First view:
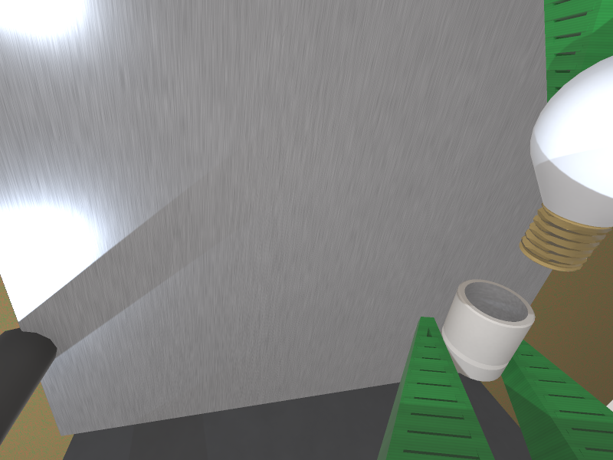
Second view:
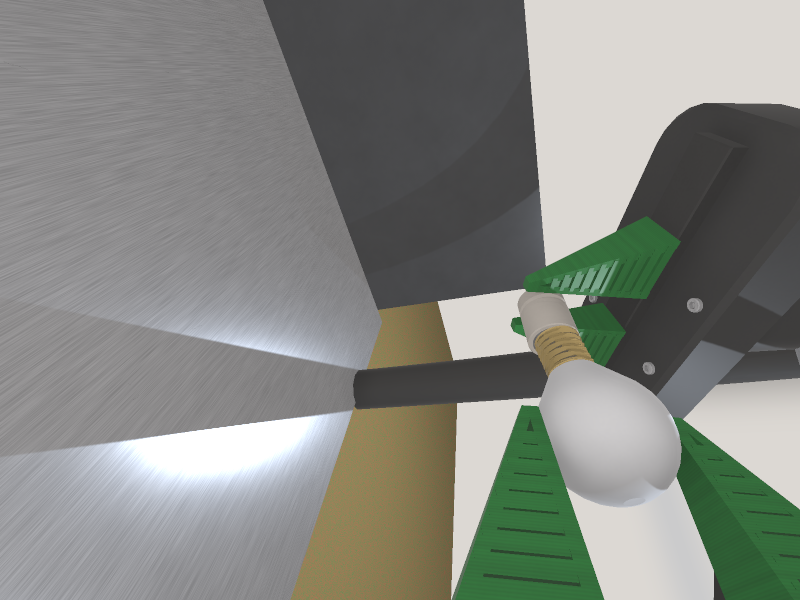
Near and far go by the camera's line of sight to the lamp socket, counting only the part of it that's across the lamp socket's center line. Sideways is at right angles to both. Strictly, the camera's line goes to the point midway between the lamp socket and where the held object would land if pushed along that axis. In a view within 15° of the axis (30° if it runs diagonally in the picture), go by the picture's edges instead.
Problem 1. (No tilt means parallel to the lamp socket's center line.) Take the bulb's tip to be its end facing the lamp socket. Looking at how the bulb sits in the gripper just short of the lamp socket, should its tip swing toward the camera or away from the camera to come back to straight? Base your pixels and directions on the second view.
Its tip should swing 3° away from the camera.
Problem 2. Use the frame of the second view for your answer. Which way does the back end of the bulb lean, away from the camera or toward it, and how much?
Away from the camera, 3 degrees.
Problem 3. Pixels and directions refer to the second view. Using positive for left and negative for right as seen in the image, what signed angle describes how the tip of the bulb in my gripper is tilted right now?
5°
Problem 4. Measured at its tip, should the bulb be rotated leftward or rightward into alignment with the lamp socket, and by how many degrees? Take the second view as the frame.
Rightward, 5°
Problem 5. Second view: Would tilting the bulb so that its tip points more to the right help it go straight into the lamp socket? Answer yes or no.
yes
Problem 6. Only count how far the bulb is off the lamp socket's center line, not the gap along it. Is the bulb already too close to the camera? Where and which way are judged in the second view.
Yes
